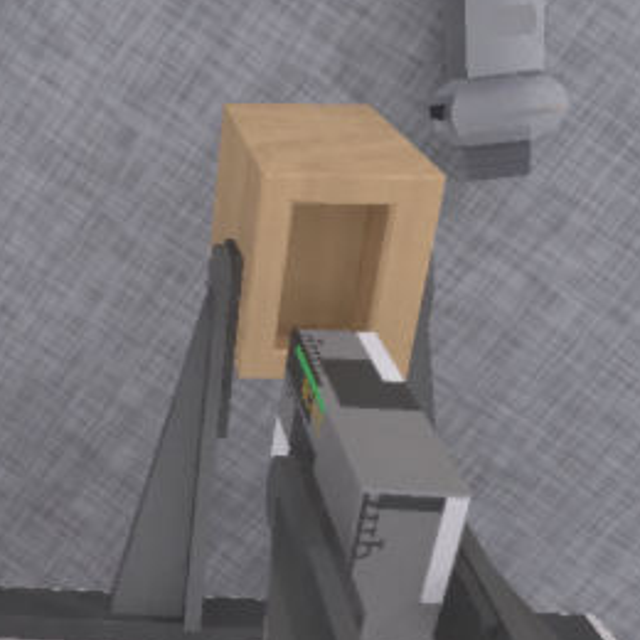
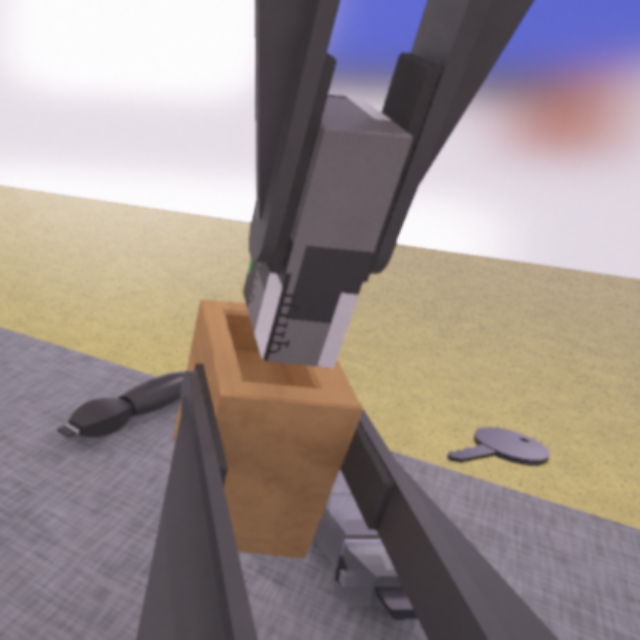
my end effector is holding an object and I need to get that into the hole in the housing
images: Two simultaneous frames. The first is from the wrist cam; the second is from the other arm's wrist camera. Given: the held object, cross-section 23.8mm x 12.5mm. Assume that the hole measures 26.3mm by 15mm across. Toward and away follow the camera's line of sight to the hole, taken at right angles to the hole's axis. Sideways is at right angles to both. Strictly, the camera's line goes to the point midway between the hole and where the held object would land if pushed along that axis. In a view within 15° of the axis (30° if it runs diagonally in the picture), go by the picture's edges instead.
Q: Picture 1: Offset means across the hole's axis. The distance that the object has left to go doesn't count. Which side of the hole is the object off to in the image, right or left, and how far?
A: Left, 9.3 mm

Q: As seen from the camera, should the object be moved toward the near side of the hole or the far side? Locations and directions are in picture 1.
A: near

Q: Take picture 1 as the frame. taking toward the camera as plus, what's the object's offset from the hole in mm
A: -10.7 mm

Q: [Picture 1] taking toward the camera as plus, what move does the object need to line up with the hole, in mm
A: +10.7 mm
